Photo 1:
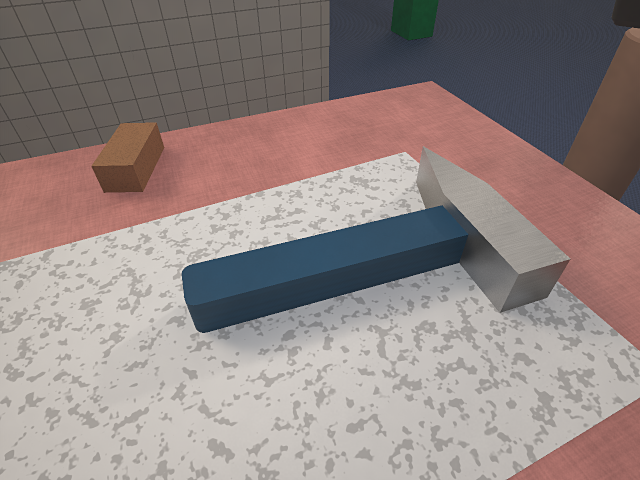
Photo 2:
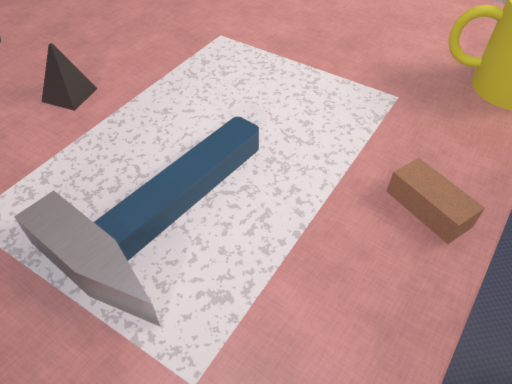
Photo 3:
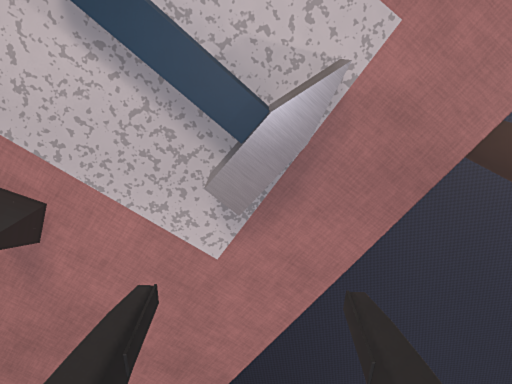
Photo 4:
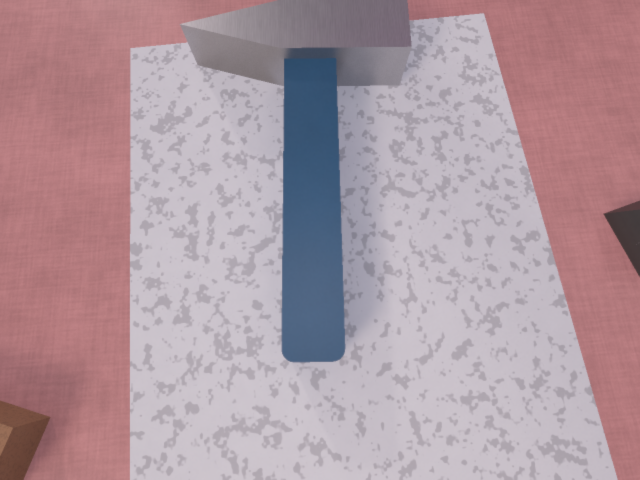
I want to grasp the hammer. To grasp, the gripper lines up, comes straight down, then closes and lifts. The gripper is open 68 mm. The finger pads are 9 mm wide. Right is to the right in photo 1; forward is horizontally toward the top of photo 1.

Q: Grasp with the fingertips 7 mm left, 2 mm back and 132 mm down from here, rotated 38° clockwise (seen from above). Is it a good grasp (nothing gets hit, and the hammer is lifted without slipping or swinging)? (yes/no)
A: yes

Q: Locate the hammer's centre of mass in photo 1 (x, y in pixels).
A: [467, 230]
